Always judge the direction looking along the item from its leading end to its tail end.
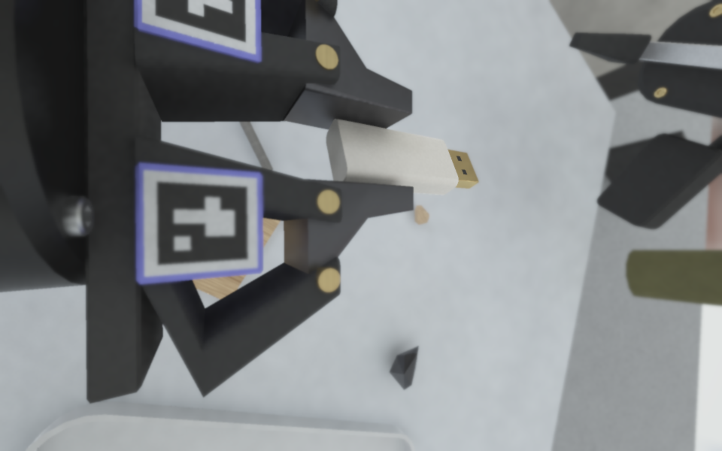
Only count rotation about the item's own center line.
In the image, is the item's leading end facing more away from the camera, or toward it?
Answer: Away
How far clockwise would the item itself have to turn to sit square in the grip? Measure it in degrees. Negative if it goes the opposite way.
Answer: -23
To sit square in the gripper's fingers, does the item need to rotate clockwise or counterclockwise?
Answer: Counterclockwise
